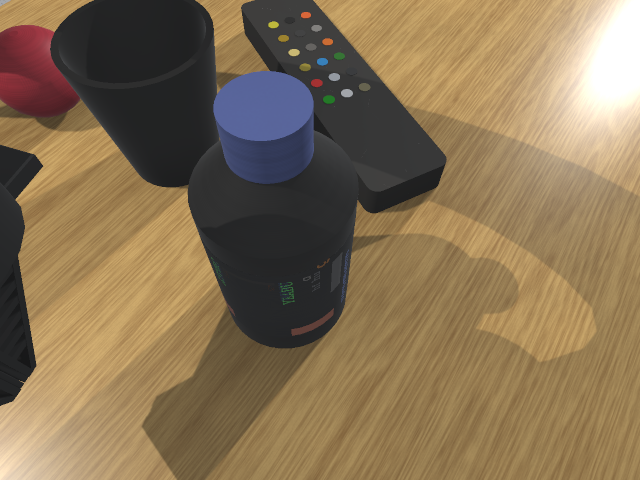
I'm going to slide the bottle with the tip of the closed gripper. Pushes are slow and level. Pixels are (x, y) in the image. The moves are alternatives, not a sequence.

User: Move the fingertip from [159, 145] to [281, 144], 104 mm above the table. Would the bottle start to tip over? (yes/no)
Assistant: yes

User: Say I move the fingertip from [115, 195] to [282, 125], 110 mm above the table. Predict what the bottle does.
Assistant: It starts to tip over.
